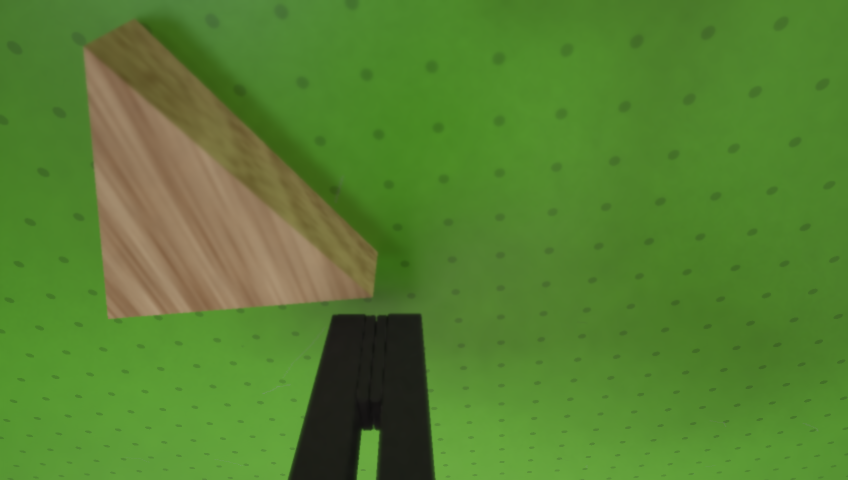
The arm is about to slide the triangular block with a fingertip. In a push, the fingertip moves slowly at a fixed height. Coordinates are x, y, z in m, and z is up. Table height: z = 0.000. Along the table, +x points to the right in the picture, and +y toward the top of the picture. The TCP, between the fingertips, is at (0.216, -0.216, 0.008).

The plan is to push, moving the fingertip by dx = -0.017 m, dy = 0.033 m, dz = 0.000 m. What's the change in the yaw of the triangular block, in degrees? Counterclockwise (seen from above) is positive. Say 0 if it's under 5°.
30

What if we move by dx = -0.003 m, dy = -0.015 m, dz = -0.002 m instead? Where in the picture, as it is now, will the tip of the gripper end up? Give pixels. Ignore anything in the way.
(372, 362)
